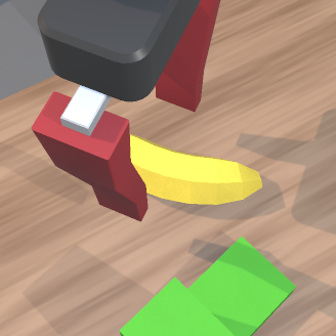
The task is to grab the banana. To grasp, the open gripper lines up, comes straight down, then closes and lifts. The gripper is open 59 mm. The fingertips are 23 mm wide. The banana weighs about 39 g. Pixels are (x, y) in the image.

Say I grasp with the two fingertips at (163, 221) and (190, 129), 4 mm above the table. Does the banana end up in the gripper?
Yes.
